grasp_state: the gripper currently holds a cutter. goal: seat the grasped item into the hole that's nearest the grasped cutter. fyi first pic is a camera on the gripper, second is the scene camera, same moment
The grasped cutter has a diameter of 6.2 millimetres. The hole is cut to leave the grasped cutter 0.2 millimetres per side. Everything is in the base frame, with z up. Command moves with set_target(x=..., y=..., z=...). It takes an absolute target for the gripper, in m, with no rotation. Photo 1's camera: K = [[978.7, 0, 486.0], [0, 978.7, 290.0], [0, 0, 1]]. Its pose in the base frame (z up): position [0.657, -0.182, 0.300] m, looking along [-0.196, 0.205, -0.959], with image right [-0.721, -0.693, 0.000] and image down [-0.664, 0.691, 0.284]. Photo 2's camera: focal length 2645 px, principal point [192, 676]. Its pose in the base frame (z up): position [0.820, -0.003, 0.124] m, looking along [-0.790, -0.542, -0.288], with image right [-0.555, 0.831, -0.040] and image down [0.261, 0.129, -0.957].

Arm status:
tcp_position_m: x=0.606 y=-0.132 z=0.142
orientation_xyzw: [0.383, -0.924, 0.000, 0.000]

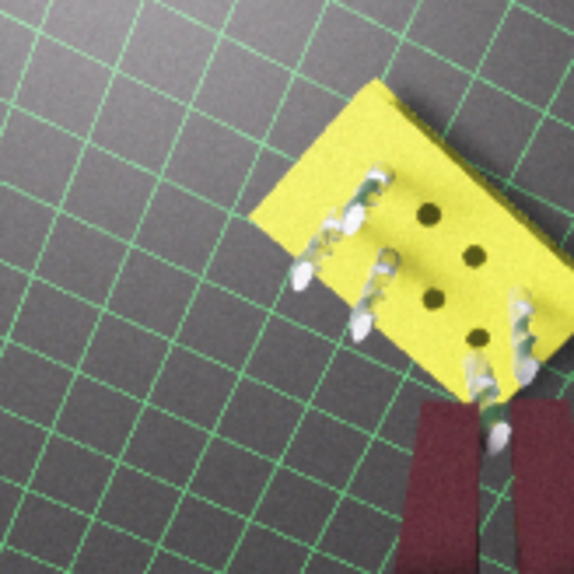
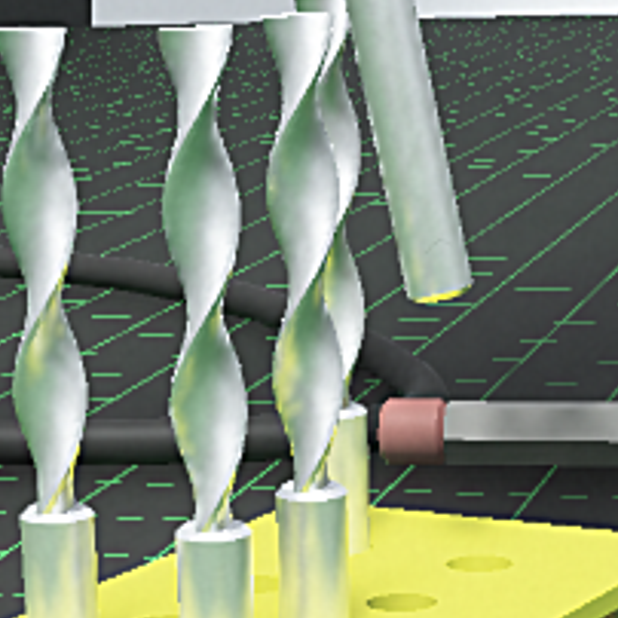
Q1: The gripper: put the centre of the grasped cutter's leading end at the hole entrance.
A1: set_target(x=0.604, y=-0.130, z=0.116)

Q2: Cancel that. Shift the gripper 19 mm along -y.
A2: set_target(x=0.606, y=-0.151, z=0.142)
